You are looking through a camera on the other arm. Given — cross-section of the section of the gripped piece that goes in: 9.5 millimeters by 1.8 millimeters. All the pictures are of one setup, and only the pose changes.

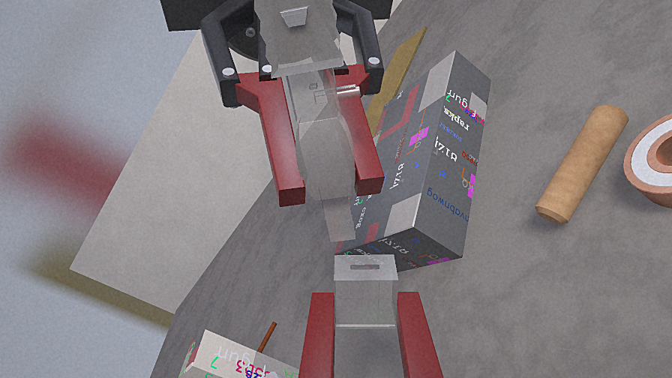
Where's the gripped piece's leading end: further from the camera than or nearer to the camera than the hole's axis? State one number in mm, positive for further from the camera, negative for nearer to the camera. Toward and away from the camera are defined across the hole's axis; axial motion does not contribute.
5.5
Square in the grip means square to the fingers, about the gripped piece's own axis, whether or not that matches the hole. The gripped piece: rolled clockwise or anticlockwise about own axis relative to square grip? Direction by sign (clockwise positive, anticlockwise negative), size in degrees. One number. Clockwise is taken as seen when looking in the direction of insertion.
15
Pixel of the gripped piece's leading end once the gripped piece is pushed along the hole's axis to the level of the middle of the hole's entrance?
[343, 257]

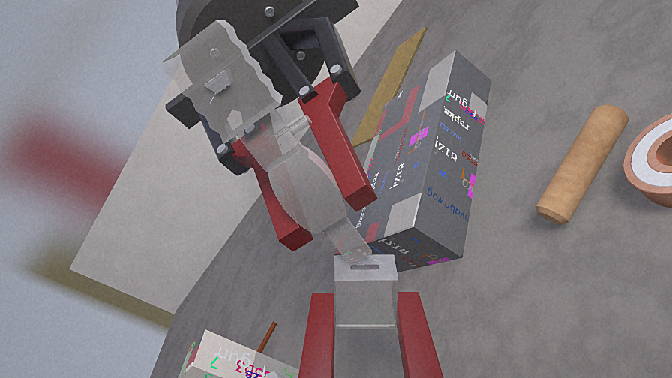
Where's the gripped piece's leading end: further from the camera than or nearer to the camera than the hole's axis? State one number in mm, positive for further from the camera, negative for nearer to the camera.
1.7
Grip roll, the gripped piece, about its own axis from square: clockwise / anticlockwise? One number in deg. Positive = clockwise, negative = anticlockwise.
0
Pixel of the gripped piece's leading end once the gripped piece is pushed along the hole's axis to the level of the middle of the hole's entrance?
[361, 264]

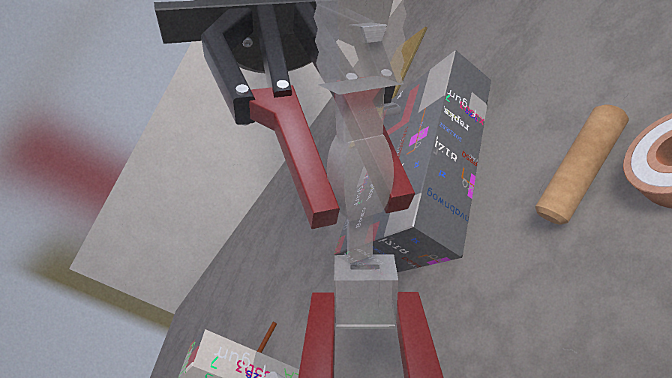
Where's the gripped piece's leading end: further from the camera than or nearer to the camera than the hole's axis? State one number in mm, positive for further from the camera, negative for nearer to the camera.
0.7
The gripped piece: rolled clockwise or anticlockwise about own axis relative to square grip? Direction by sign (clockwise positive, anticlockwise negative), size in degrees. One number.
-8
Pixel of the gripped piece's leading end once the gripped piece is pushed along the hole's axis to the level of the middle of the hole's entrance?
[360, 265]

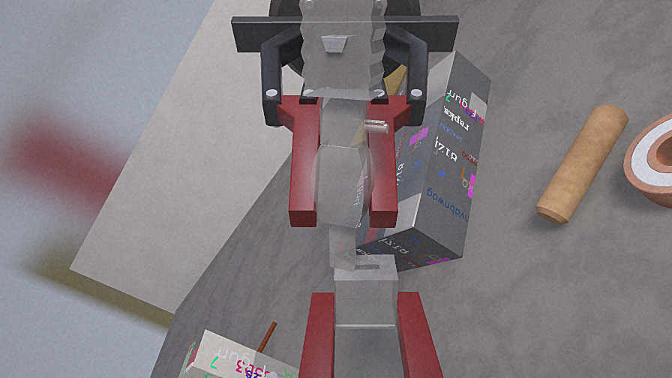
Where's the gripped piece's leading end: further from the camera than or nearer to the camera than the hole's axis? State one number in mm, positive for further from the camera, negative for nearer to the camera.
-0.9
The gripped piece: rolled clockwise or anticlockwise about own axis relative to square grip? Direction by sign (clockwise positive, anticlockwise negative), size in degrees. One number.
20
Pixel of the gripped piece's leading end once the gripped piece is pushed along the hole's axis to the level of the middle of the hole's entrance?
[342, 268]

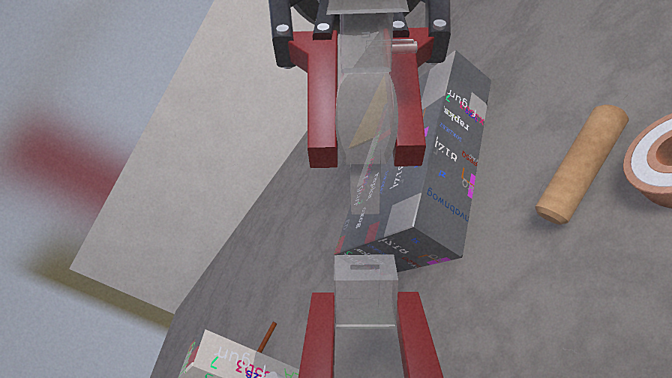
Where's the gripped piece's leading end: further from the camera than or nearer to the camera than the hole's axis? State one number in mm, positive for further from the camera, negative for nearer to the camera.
0.0
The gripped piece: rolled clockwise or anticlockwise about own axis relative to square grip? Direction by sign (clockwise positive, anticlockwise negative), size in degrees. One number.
0
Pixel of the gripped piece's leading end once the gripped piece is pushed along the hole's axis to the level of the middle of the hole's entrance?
[365, 267]
